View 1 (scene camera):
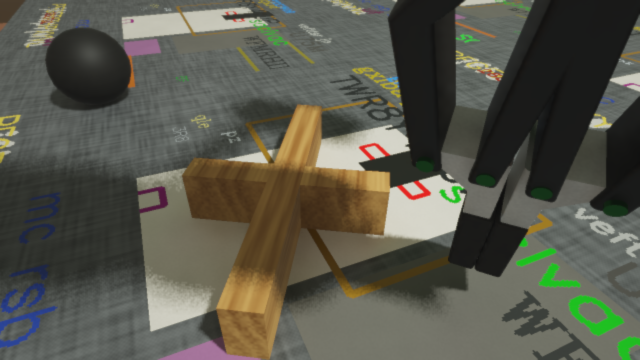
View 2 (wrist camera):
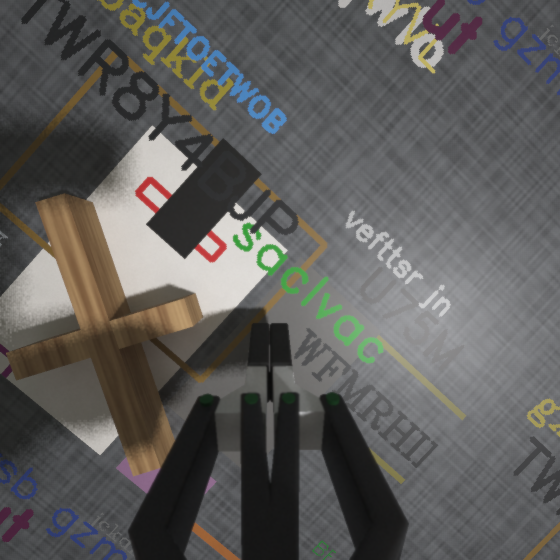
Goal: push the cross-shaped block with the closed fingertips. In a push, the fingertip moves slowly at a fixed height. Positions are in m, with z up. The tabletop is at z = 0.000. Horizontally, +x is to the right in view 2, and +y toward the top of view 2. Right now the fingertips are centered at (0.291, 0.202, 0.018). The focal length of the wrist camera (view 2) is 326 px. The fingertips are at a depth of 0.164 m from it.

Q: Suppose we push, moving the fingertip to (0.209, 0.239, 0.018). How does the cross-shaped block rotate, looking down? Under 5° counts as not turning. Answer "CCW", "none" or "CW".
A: CCW

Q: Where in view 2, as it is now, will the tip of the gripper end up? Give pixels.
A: (100, 267)

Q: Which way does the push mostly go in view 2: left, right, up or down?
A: left

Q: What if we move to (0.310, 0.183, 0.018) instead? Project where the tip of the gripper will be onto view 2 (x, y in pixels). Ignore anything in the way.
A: (306, 377)

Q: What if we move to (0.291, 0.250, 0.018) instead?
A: (269, 244)

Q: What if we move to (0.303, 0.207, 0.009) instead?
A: (291, 327)
